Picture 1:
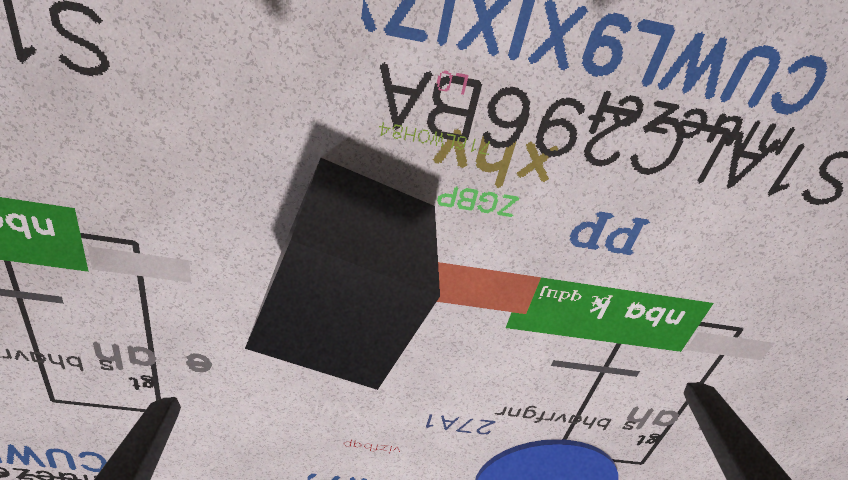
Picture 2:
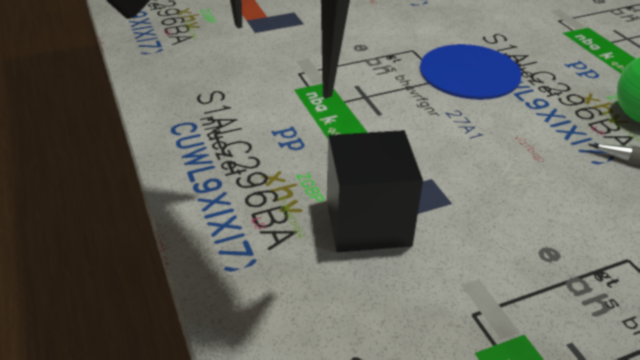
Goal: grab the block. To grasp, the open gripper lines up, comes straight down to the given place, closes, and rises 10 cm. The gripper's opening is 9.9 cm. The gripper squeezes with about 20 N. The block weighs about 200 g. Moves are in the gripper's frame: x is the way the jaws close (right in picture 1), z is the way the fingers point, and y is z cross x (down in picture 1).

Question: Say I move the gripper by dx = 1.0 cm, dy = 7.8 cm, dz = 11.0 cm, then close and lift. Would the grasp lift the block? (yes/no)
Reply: no

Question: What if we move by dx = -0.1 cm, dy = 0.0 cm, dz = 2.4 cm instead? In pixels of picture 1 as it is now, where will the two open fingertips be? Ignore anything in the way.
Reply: (214, 317) and (635, 305)

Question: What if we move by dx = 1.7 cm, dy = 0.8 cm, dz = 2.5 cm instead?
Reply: (296, 337) and (701, 326)
